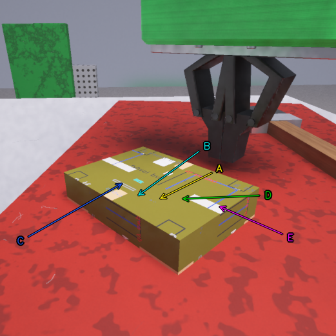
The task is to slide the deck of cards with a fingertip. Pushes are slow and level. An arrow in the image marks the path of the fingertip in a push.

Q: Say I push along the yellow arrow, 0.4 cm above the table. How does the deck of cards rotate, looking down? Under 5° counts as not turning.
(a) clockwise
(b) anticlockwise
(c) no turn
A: c
